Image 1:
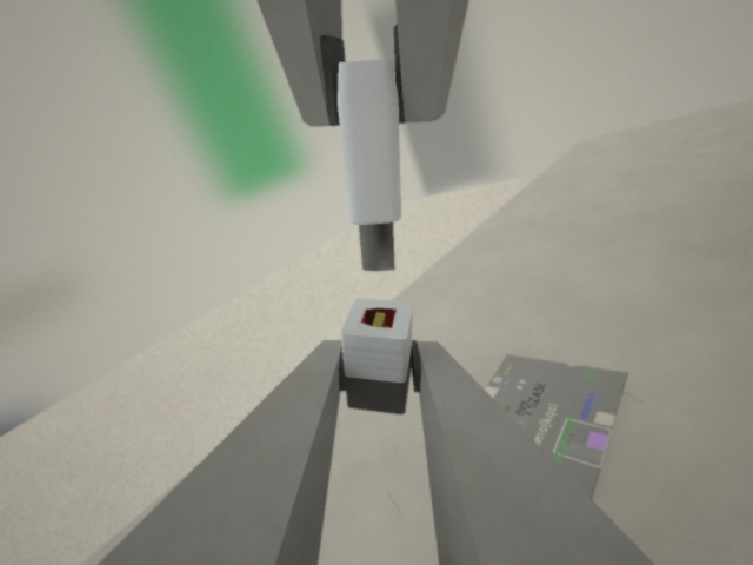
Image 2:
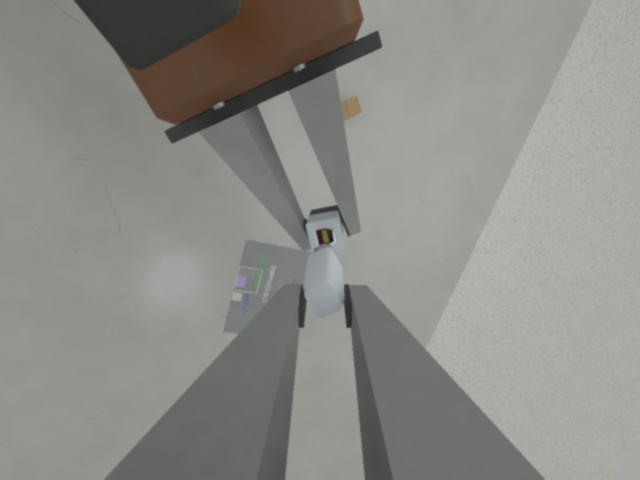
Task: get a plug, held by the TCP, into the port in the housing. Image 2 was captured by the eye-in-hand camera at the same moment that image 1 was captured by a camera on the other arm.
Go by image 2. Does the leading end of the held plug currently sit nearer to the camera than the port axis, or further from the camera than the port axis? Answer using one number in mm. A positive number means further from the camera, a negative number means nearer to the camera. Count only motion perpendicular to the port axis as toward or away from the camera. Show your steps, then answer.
Image 2: tip at (325, 252), port at (325, 237)
Image 1: tip at (377, 263), port at (378, 317)
Let g be the gap along the axis, d the offset away from image 2's camera, and s the offset to the right in image 2
s ≈ 1.0 mm
In image 2 it looks 6.6 mm out along the axis: 0.36 g + 0.93 d - 0.01 s = 6.6
In image 1 it looks 12.5 mm out along the axis: 0.83 g + 0.49 d + 0.26 s = 12.5
Solving: g = 13.7 mm, d = 1.8 mm
Answer: +1.8
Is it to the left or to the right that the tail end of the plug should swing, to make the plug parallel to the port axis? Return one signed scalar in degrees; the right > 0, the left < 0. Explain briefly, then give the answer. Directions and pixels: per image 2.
Tip at (325, 252)
30 mm back along its center line: (324, 285)
If it were straight, that would be at (321, 287)
The difference has a component of 2.0 px to the right
At about 2.94 px/mm, that's 2.0 / 2.94 = 0.7 mm
Its tail end leans asin(0.7 / 30) = 1° that way, so its tip points to the left
Answer: -1
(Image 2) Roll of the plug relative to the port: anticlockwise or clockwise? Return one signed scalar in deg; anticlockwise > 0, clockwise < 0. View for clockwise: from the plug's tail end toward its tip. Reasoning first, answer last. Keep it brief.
Across its tip, its midline runs from (318, 255) to (333, 248)
Matched to the port, that would run from (317, 253) to (333, 250)
So it's rolled about 15° anticlockwise
Answer: +15
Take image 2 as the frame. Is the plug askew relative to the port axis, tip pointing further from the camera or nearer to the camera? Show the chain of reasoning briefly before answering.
Tip at (325, 252)
30 mm back along its center line: (324, 285)
If it were straight, that would be at (321, 287)
The difference has a component of 2.9 px nearer to the camera
At about 2.57 px/mm, that's 2.9 / 2.57 = 1.1 mm
Its tail end leans asin(1.1 / 30) = 2° that way, so its tip points further from the camera
Answer: further
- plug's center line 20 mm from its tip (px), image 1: (372, 177)
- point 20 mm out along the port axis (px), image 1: (377, 241)
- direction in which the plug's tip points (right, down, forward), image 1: [0.06, 0.87, 0.49]
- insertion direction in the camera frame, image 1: [0.02, 0.88, 0.47]
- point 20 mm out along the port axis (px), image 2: (323, 254)
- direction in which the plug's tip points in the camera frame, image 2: [0.03, -0.33, 0.94]
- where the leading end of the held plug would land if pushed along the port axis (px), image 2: (326, 240)
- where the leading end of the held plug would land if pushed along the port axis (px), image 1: (378, 312)
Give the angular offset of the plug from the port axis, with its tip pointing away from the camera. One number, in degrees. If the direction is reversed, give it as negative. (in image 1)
+1
